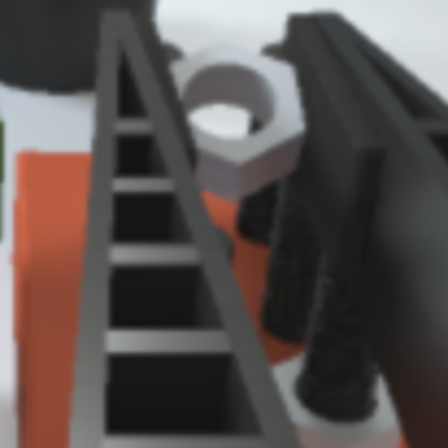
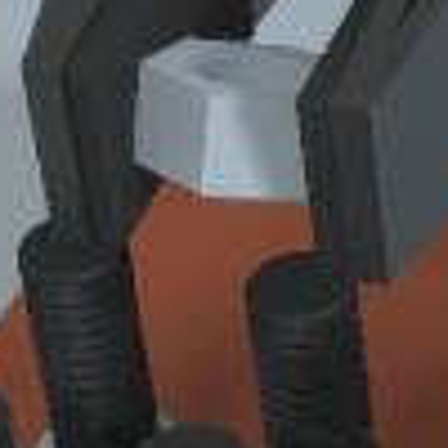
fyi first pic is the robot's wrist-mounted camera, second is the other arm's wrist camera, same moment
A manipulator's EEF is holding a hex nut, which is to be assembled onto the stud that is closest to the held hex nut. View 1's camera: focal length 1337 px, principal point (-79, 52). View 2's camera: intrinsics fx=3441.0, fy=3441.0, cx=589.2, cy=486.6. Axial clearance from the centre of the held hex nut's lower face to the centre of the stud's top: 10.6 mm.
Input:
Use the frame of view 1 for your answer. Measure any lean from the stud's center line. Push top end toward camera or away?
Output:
away
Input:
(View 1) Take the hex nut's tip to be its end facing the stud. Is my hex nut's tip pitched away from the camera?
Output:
Yes.
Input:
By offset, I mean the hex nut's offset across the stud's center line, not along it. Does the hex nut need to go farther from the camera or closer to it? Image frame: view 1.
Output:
Closer to the camera, by 3 mm.
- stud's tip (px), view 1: (195, 239)
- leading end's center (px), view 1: (223, 141)
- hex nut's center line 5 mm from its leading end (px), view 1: (228, 110)
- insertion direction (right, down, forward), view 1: [0.00, 0.87, 0.50]
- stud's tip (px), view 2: (300, 283)
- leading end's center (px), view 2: (244, 170)
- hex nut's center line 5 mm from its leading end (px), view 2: (252, 96)
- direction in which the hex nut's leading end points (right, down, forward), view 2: [-0.14, 0.92, 0.37]
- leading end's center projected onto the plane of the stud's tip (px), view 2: (262, 297)
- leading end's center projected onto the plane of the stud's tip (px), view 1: (211, 227)
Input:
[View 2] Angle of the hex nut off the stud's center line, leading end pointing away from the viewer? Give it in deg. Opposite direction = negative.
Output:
-17
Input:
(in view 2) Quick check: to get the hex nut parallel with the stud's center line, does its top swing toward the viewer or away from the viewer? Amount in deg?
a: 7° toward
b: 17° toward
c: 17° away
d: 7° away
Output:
b
